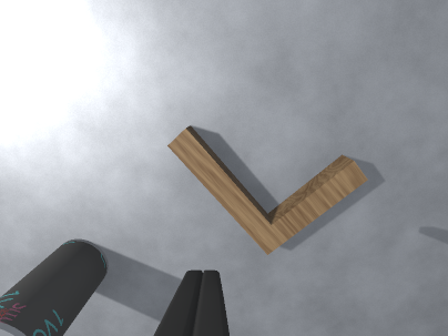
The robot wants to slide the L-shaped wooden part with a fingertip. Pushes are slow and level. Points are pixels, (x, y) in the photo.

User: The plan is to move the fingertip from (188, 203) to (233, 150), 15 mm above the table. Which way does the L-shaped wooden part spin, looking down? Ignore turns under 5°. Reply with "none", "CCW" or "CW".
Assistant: CW
